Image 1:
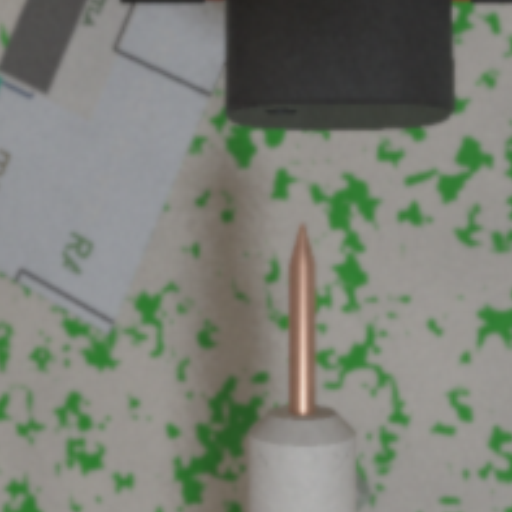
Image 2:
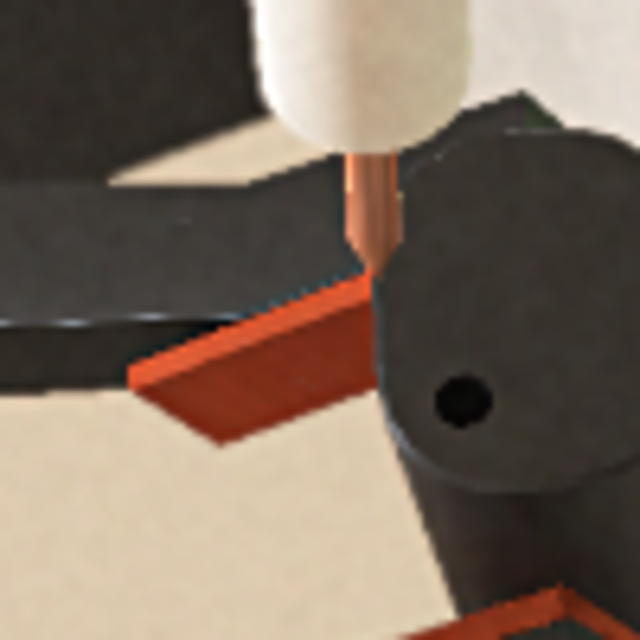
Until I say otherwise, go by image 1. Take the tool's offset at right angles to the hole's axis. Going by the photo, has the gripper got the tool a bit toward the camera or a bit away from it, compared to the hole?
A bit toward the camera, 3 mm.
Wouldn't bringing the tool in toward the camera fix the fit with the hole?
No
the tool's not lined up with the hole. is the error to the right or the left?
to the right
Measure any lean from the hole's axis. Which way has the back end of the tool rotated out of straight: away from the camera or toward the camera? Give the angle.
Away from the camera, 9°
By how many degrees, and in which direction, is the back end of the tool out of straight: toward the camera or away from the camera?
9°, away from the camera
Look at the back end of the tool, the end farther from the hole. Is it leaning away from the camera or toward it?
Away
